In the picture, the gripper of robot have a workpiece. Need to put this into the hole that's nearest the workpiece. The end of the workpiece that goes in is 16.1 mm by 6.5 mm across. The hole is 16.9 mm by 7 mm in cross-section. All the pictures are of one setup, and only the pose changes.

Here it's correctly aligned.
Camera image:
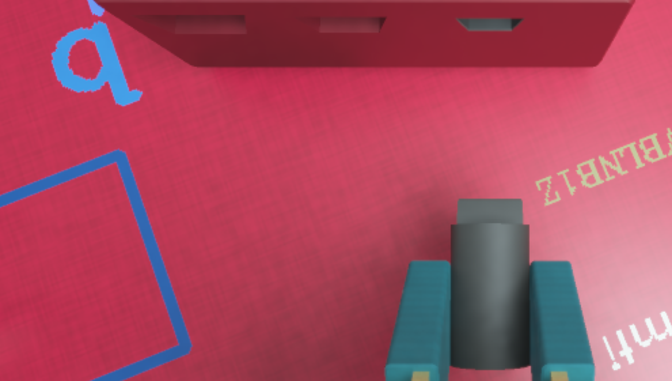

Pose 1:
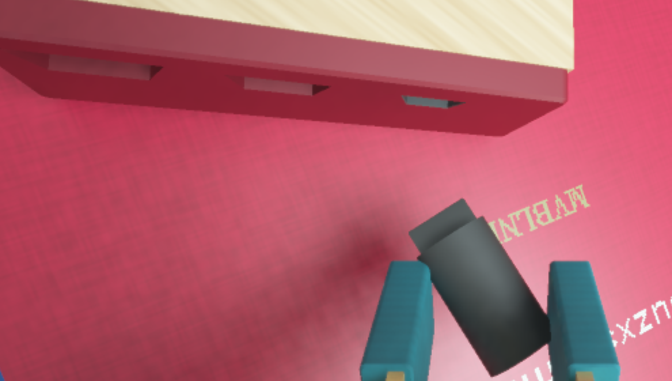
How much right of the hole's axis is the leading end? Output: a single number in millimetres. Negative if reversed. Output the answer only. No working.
+2

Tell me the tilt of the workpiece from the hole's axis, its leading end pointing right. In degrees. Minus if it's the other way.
-33
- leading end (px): (436, 215)

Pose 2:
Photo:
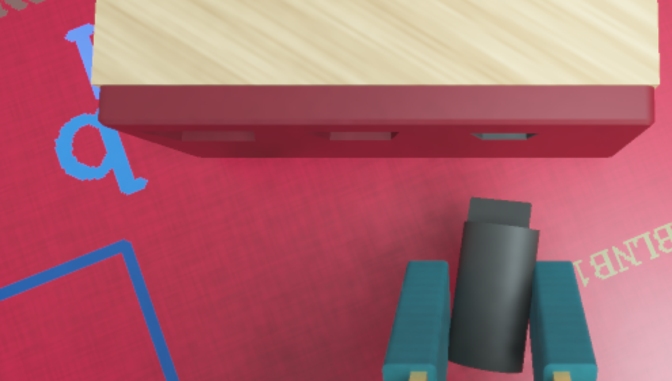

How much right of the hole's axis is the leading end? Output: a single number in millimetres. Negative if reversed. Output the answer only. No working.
0

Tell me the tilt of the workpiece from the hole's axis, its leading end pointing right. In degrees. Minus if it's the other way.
+8

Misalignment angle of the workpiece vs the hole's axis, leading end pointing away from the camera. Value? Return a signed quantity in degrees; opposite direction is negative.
0
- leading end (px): (504, 201)
